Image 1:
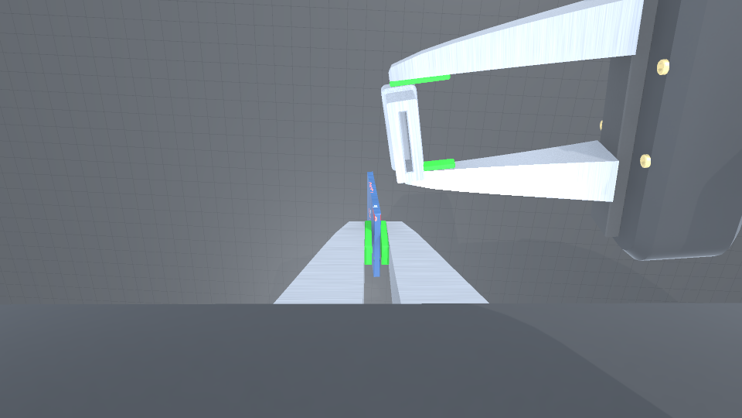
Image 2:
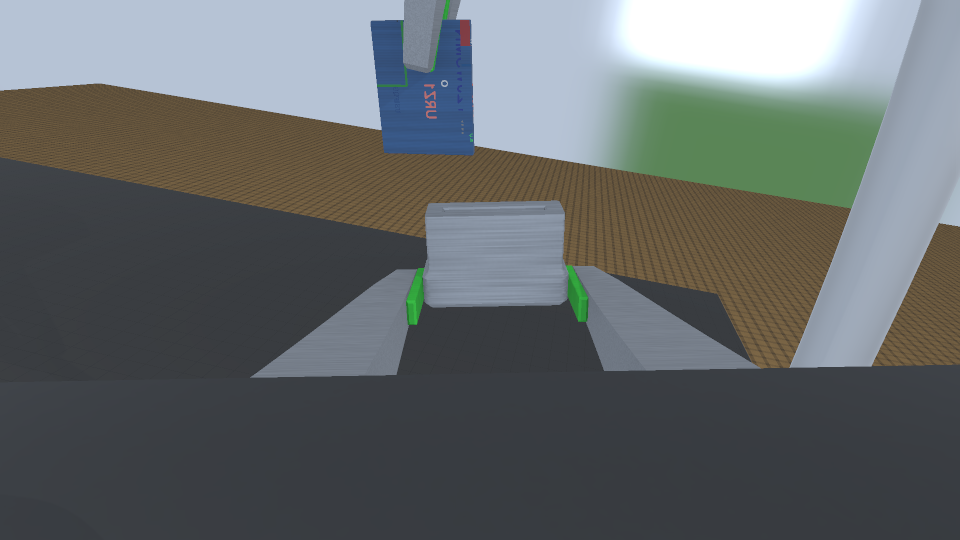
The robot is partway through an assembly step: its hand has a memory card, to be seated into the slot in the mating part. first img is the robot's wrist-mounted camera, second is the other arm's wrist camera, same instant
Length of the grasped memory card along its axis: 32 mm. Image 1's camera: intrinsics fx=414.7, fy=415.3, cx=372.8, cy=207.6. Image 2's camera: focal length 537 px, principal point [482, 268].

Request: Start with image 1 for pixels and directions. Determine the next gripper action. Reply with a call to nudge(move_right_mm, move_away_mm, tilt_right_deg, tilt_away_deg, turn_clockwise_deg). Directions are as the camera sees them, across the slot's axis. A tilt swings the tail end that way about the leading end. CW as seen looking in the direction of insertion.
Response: nudge(16.2, -17.4, -4, 0, -9)
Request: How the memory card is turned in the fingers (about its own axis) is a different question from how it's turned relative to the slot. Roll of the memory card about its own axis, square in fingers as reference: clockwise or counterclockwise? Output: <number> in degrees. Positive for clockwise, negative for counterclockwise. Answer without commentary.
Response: 0
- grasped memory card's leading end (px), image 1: [369, 200]
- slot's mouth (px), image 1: [406, 143]
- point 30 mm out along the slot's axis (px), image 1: [414, 176]
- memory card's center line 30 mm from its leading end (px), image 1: [376, 243]
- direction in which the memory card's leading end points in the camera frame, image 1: [-0.08, -0.48, 0.87]
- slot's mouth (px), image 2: [494, 208]
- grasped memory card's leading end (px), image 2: [429, 153]
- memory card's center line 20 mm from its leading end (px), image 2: [423, 73]
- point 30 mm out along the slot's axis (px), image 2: [492, 77]
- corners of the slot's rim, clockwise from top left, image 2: [444, 207], [544, 205], [545, 209], [443, 211]
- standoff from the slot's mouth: 10.2 mm
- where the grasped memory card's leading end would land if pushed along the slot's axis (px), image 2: [431, 190]
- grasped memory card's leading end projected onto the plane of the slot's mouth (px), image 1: [369, 188]
